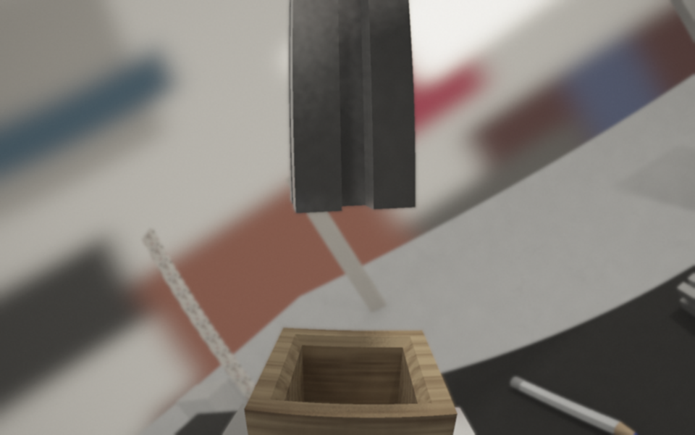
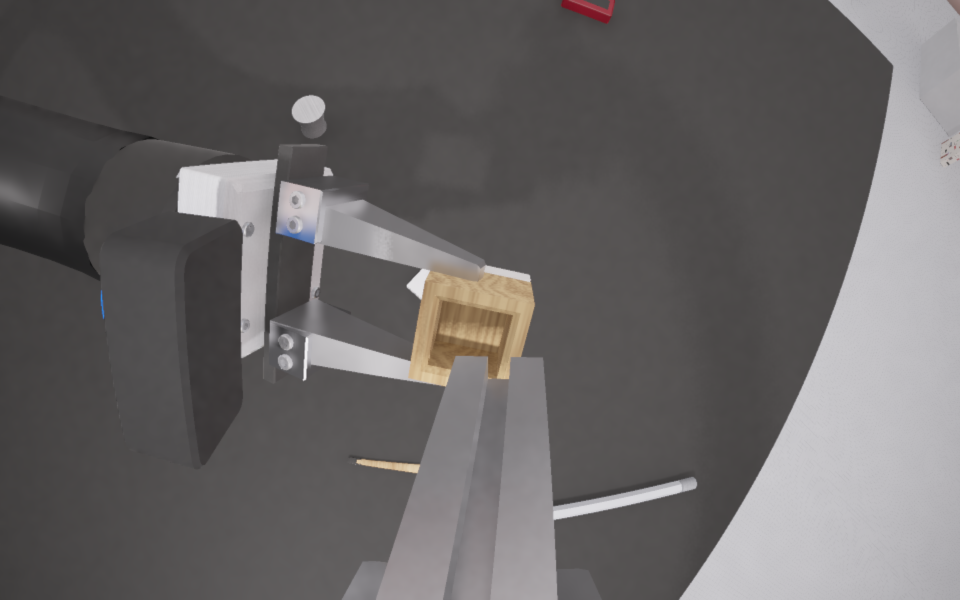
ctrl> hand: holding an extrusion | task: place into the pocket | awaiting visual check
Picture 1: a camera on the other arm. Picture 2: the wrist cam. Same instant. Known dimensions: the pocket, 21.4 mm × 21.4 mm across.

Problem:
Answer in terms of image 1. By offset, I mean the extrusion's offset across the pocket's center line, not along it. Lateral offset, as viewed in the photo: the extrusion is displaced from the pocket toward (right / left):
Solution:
Left
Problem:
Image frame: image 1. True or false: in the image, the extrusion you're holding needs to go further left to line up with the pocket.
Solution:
False
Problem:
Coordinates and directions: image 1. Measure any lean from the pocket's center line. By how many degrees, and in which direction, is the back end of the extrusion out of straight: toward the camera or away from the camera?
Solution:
3°, toward the camera
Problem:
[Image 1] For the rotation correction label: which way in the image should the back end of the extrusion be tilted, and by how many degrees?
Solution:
Right, 2°
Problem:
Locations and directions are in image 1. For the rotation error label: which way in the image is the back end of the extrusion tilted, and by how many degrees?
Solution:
Left, 2°
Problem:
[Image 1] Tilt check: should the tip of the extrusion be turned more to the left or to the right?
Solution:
left
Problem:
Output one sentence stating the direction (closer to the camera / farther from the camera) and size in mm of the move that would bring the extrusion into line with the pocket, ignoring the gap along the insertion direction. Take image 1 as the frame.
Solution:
Move it 9 mm closer to the camera.
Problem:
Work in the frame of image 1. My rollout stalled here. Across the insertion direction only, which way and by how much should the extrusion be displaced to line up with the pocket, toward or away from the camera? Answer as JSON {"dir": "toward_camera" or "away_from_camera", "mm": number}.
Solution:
{"dir": "toward_camera", "mm": 9}
